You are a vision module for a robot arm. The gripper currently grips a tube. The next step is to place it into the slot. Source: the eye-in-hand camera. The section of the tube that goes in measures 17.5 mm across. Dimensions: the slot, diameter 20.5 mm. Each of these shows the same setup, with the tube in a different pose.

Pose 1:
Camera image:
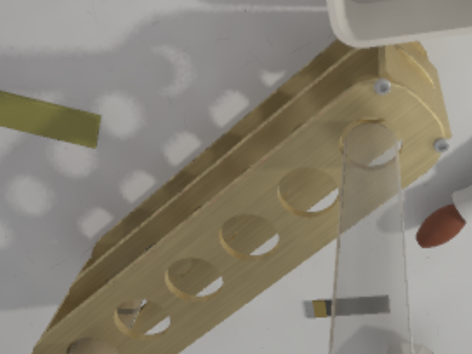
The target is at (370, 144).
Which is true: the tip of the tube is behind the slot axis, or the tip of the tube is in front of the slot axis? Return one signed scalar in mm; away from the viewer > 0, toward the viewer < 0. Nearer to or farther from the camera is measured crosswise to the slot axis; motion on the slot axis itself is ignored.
0
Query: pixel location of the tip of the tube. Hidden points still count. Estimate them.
(370, 144)
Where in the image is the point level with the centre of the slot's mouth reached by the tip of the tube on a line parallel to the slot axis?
(370, 144)

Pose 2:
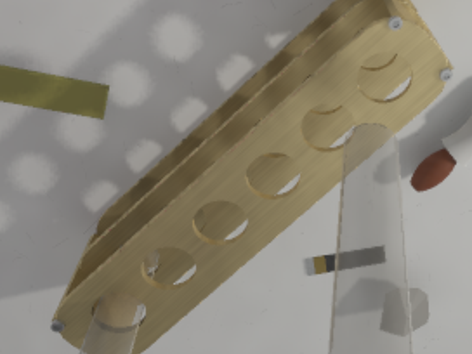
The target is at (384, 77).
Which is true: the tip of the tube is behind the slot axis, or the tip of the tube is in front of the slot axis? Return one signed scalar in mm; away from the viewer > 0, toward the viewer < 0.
7
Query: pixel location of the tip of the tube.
(370, 144)
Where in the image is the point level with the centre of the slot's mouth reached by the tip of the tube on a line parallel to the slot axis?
(361, 103)

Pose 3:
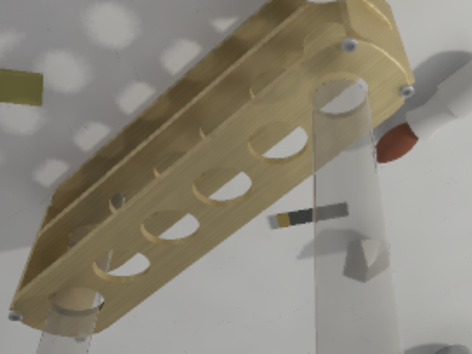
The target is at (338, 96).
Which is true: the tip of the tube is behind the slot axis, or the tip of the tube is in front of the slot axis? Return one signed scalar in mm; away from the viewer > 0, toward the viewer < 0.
-9
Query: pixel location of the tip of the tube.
(339, 99)
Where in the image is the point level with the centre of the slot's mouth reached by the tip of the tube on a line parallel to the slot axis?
(336, 75)

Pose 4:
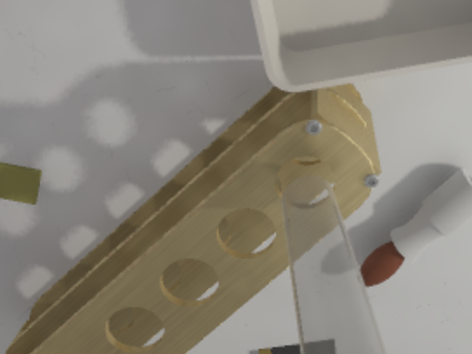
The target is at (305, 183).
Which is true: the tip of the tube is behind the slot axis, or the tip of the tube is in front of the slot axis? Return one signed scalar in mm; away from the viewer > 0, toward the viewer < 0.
0
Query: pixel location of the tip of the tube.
(307, 198)
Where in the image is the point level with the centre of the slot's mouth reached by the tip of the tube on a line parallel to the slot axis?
(308, 182)

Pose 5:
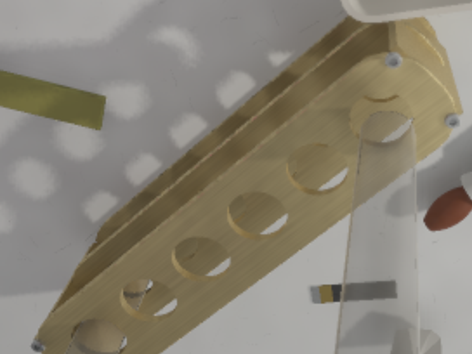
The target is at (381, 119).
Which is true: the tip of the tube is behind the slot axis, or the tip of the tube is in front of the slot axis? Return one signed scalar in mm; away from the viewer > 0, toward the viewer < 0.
4
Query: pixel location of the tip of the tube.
(387, 131)
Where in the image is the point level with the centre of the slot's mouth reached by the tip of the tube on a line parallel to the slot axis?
(387, 129)

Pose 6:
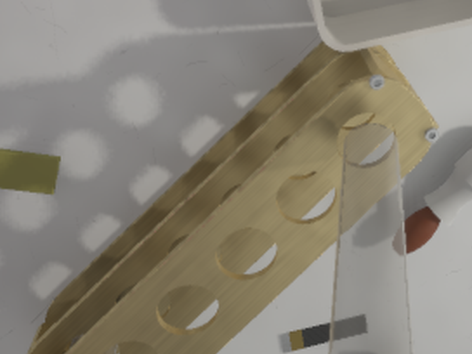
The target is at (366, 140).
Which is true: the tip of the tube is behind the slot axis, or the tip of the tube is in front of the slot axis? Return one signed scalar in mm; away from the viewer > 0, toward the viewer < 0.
-3
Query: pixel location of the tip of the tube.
(370, 144)
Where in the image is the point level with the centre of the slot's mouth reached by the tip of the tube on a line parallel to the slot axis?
(365, 131)

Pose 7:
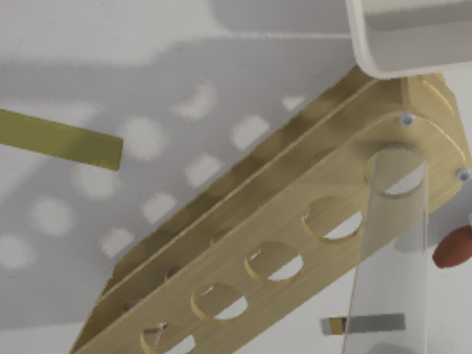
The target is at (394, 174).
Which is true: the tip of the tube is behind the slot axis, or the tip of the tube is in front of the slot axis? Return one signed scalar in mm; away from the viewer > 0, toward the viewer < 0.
-4
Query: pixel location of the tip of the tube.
(400, 166)
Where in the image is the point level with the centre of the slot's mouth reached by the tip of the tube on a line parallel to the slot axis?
(400, 163)

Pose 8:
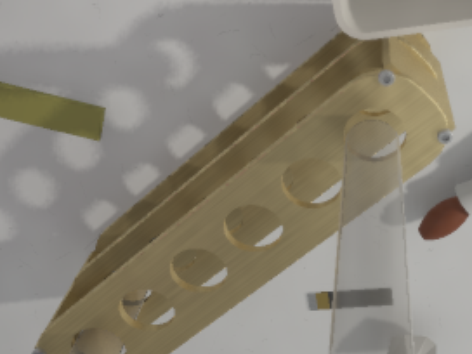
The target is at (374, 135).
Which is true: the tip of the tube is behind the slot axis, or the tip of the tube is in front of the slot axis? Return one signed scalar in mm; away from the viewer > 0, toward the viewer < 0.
1
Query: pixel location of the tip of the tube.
(372, 141)
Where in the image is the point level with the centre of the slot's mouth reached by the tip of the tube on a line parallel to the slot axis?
(372, 137)
